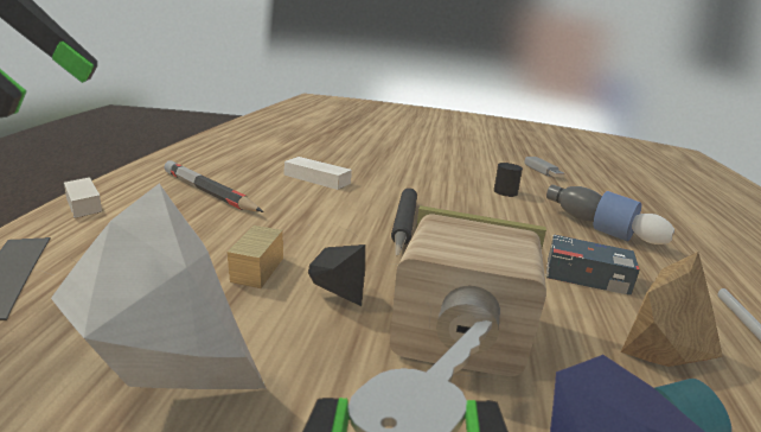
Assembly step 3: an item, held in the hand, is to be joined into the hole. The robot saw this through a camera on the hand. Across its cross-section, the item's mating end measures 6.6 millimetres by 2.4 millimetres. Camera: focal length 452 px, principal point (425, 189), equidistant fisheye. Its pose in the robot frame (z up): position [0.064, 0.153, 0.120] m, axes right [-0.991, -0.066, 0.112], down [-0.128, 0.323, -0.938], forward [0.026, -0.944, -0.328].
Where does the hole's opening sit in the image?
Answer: (467, 330)

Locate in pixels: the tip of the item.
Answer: (488, 324)

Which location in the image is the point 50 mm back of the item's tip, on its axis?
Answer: (401, 415)

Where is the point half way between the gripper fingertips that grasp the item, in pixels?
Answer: (407, 408)

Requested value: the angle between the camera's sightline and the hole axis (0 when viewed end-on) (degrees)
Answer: 36 deg

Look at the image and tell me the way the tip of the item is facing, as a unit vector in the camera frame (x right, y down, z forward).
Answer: [0.53, -0.22, 0.82]

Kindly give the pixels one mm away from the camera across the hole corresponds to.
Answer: 2.4

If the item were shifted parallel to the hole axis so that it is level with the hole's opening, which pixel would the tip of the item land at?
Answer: (489, 319)

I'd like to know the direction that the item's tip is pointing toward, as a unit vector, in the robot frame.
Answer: [-0.47, -0.88, 0.00]

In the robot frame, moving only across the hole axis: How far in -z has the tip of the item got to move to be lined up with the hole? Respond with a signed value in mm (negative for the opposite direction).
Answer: 5.9

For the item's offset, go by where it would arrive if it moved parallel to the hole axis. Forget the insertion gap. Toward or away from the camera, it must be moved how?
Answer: Away from the camera

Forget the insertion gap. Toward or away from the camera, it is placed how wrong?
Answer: Too much toward the camera

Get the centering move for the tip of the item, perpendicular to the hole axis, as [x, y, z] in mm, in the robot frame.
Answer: [6.4, -0.7, -5.9]

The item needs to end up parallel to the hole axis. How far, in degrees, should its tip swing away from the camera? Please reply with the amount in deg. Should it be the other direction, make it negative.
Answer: -2

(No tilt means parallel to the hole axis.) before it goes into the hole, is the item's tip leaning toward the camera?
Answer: no

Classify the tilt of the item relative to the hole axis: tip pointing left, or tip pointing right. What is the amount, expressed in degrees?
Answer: Right, 22 deg

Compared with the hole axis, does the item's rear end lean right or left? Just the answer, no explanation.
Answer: Left

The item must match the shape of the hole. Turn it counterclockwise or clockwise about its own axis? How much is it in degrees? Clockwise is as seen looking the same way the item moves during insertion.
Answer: Clockwise, 6 deg

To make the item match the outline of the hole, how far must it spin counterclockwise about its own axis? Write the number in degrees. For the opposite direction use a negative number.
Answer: -6

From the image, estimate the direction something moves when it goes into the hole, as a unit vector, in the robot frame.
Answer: [-0.11, -0.99, 0.00]

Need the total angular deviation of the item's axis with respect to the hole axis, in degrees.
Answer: 22 deg
